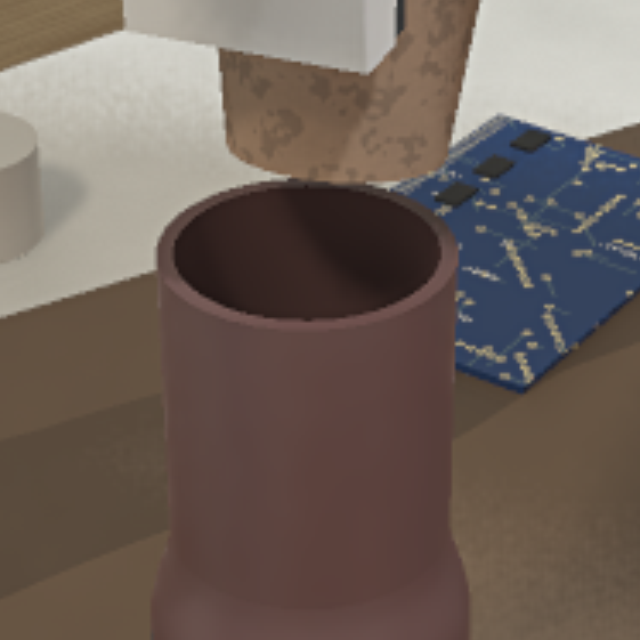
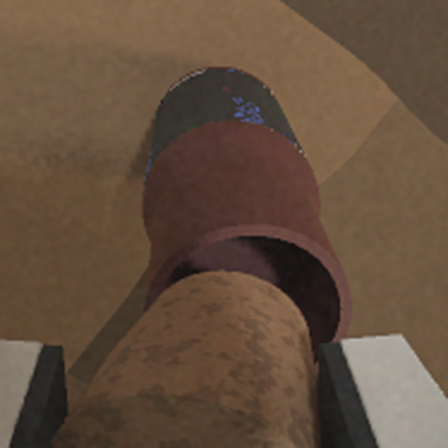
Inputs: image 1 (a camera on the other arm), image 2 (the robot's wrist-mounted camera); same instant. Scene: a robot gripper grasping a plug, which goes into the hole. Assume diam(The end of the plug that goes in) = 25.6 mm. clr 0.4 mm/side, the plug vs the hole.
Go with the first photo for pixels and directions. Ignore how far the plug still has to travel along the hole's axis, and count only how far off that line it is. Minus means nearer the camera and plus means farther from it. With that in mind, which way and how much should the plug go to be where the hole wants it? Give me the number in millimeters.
-3 mm
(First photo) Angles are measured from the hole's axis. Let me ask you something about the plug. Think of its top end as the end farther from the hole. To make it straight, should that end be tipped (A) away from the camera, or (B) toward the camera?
B
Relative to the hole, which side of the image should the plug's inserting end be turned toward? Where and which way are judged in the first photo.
Right
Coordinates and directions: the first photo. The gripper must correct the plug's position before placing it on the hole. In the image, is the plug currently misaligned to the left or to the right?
To the right
